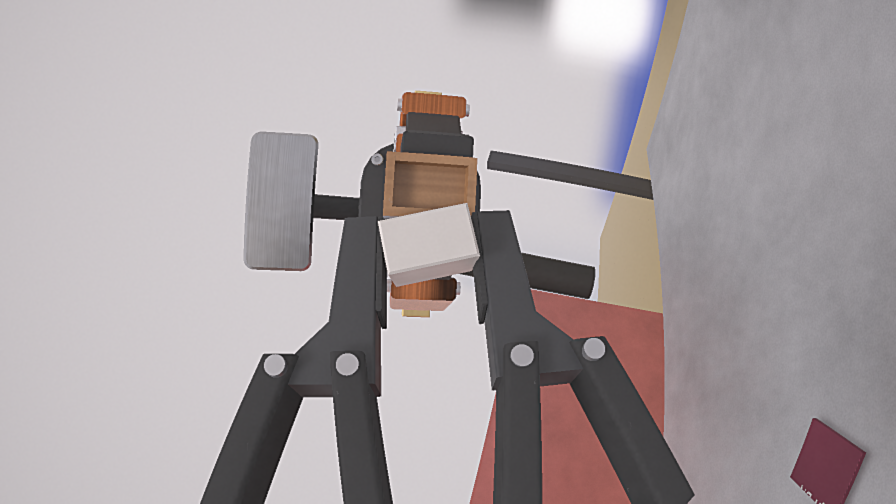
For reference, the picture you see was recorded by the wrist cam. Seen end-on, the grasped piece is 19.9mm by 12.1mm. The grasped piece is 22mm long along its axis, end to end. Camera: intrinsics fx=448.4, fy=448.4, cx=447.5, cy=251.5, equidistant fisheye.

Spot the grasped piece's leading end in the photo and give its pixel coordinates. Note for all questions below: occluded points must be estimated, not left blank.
(429, 256)
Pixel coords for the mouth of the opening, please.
(430, 185)
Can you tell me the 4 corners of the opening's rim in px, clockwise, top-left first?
(395, 160), (468, 165), (466, 210), (392, 206)
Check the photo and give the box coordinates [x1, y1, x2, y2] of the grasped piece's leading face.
[389, 229, 469, 284]
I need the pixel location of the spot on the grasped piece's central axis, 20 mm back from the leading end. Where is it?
(428, 239)
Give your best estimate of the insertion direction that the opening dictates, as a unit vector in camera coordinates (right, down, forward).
[-0.14, -0.03, 0.99]
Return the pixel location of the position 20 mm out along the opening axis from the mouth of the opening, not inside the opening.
(439, 175)
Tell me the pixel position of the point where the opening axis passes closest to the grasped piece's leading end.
(433, 182)
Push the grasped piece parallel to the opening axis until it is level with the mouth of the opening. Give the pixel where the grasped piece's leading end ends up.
(426, 255)
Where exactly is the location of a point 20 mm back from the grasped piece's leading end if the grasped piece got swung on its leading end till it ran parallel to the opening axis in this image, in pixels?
(438, 260)
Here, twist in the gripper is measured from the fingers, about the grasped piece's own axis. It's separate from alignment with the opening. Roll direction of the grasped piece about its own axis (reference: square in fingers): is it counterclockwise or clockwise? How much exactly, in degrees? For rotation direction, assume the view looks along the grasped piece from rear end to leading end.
counterclockwise, 9°
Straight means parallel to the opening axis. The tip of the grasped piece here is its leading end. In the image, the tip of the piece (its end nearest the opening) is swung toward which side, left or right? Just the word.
right
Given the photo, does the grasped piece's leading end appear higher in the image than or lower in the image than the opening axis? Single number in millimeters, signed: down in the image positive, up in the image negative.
19
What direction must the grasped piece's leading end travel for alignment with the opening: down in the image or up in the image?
up
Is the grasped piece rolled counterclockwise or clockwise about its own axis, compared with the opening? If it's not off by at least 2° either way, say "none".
counterclockwise
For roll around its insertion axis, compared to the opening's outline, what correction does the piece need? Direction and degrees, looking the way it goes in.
Clockwise 14°
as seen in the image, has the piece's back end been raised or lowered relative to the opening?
it's been raised.
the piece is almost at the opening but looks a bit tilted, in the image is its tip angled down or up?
its tip is angled down.
